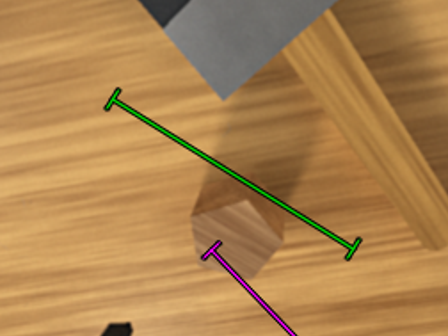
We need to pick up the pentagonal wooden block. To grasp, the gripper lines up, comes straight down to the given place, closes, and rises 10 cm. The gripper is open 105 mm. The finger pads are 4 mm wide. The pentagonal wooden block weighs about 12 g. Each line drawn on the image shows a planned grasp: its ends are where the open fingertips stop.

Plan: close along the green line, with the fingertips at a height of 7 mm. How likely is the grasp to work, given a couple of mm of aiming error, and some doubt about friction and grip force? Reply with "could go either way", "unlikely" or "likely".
unlikely
